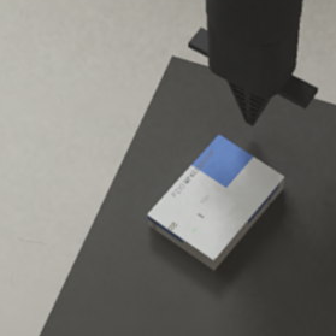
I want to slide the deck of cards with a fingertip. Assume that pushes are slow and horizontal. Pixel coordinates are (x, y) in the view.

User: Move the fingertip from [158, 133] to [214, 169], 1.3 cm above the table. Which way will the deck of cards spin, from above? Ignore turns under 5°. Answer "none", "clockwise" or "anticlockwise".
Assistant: clockwise
